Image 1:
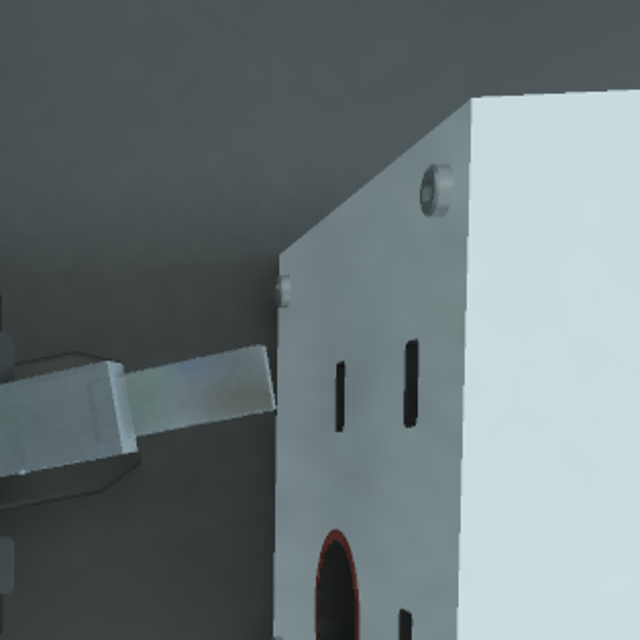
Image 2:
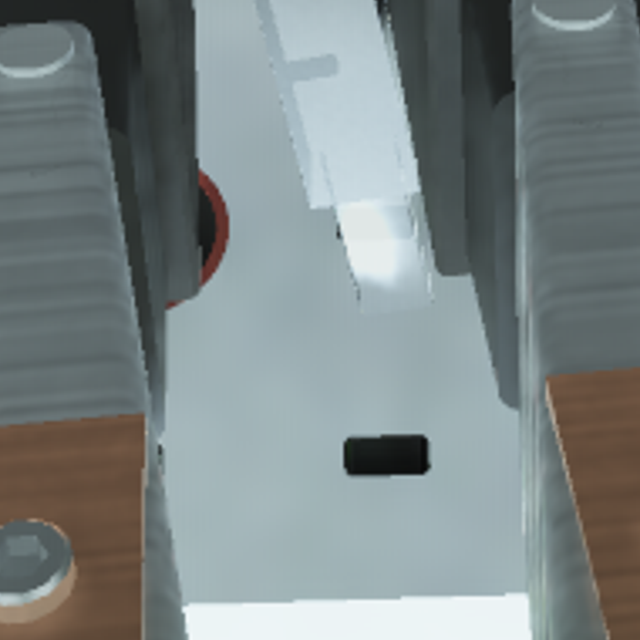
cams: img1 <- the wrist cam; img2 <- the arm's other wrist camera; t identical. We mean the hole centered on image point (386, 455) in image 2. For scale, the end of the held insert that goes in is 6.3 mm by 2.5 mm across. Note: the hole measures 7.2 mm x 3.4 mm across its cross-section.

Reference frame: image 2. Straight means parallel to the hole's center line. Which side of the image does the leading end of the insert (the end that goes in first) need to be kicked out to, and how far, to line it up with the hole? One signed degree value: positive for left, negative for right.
11°

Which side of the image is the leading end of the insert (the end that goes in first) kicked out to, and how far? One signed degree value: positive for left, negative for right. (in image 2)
-11°

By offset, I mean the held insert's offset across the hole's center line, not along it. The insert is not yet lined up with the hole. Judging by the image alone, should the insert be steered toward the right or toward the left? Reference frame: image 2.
Toward the left

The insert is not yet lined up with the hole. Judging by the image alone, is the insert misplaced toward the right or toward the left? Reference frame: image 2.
Toward the right

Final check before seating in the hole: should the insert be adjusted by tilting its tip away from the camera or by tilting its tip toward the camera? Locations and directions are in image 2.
It should be adjusted by tilting its tip 17° away from the camera.

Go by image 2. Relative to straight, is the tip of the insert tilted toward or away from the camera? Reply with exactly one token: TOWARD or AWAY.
TOWARD

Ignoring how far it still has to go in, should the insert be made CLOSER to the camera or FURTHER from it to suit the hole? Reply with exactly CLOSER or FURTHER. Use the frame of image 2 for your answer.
CLOSER

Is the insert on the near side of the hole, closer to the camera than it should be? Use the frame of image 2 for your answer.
No
